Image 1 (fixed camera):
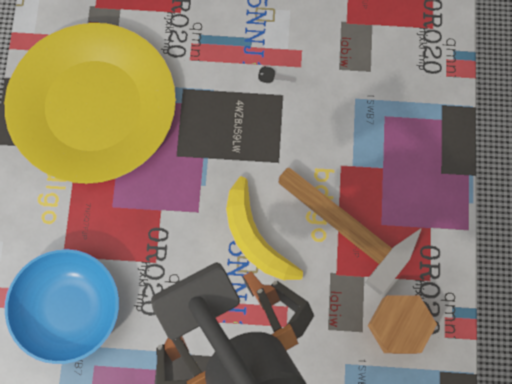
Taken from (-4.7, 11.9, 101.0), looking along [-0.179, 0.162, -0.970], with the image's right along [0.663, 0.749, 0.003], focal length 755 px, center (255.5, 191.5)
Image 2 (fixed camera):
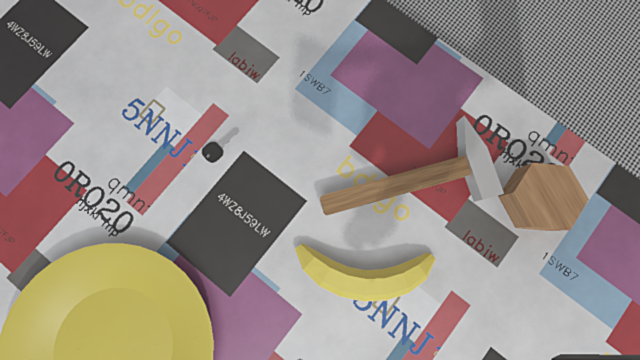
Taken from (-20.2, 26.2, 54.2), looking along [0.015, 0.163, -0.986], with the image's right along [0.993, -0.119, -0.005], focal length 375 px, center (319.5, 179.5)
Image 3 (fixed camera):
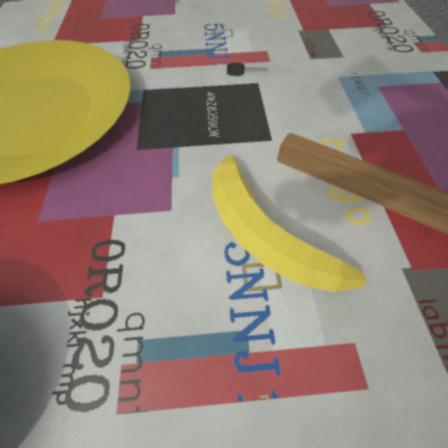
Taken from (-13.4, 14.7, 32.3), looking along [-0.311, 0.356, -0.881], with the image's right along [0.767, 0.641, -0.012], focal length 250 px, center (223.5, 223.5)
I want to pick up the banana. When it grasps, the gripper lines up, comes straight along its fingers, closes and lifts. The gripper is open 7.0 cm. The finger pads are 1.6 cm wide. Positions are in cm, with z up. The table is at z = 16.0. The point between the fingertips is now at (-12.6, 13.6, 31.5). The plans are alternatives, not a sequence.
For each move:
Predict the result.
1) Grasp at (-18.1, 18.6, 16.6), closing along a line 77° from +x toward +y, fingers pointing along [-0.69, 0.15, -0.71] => A finger hits the banana on the way in.
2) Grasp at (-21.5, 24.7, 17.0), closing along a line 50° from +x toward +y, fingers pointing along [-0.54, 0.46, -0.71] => It's held firmly, and lifts cleanly.
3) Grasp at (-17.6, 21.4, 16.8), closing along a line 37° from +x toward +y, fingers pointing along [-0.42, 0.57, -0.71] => A finger hits the banana on the way in.
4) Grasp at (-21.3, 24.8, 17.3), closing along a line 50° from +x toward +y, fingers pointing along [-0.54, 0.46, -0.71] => It's held firmly, and lifts cleanly.
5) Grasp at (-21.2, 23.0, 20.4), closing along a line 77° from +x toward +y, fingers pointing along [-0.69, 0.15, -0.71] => The fingers miss it, and close on air.
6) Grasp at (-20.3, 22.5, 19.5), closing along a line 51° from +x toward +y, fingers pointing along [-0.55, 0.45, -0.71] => The fingers miss it, and close on air.
